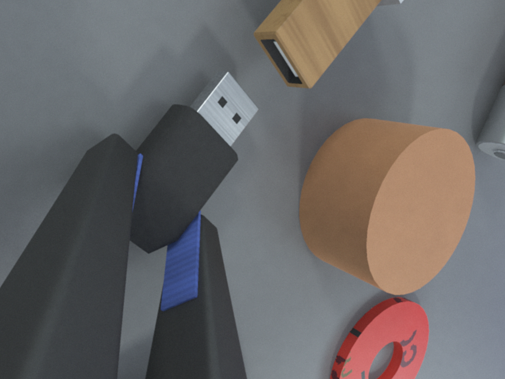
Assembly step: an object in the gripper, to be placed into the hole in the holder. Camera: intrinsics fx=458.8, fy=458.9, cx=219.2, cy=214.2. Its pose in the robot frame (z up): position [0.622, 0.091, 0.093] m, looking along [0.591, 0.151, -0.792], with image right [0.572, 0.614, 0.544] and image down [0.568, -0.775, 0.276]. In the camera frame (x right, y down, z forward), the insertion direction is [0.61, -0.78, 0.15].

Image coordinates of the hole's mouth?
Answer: (281, 62)
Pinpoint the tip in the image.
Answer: (239, 90)
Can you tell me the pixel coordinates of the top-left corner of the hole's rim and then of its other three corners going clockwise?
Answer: (259, 39), (274, 39), (303, 84), (288, 83)
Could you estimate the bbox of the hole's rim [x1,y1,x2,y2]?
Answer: [259, 39, 303, 84]
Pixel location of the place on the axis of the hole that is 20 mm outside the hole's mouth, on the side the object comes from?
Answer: (224, 132)
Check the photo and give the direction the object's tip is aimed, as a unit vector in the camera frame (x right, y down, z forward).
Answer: [0.59, -0.80, 0.13]
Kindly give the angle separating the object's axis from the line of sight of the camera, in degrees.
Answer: 69°
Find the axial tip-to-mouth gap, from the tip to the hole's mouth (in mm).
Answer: 8 mm
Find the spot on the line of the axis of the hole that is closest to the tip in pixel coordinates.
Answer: (258, 90)
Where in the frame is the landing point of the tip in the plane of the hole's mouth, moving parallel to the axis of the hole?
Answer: (260, 63)
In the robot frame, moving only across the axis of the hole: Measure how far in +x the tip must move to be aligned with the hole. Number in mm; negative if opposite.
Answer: -1
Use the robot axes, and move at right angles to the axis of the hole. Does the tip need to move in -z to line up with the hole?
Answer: No
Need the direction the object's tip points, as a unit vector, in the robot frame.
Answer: [-0.04, 1.00, 0.00]
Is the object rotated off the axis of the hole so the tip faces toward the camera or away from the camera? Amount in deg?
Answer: Toward, 1°
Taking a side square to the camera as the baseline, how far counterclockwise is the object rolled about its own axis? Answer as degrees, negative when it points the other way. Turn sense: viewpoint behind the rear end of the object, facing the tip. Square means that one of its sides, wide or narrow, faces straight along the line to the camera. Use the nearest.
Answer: -28
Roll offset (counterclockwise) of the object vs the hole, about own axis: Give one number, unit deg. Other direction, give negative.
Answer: 1
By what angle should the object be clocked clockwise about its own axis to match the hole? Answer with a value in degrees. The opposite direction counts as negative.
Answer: 1
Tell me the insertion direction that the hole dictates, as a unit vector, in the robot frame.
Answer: [0.00, 1.00, 0.00]
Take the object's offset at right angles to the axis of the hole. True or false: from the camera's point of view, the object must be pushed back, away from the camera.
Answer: False
